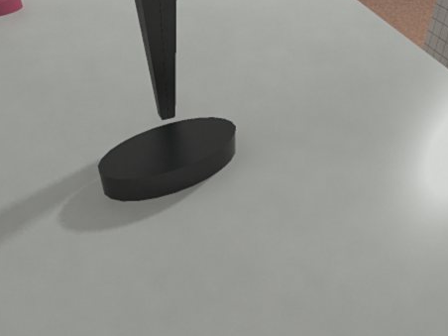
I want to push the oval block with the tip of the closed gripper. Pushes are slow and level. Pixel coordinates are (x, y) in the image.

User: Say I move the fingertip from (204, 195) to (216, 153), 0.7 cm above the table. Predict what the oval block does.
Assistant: It slides, and turns counterclockwise by about 20° (seen from above).
